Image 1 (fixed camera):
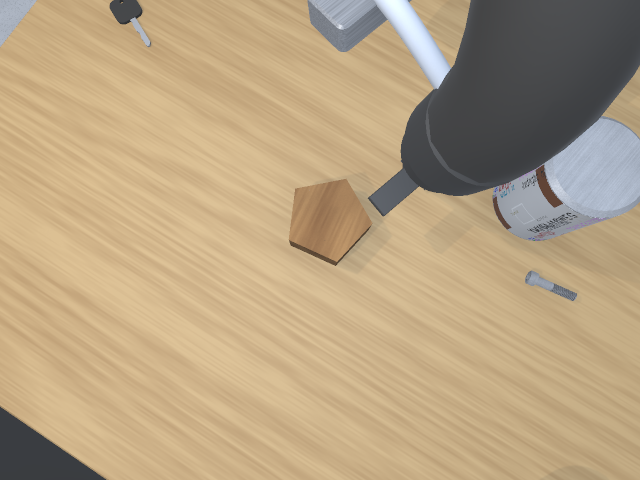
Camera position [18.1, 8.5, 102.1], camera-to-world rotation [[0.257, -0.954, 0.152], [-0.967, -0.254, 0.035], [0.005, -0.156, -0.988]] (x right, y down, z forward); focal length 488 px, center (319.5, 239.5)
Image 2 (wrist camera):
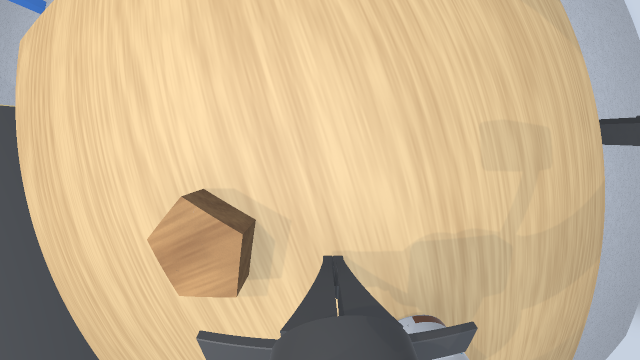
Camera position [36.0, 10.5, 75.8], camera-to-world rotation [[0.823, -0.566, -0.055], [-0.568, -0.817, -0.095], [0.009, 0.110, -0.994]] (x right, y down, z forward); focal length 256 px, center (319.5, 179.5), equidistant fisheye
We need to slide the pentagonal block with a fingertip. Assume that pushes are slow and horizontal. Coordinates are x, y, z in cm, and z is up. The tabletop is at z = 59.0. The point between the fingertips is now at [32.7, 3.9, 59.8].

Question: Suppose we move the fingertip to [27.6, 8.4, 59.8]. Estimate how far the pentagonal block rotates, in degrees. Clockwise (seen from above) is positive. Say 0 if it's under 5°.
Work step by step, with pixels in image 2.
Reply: The push goes from [332, 261] to [234, 248].
In image 2, it goes mostly left.
The center of mass is at [204, 246]. Projected to the push's height, it's at [209, 242].
The push's line passes through the center of mass.
Pushing left, through the center of mass, slides it with almost no turn.
Answer: 0
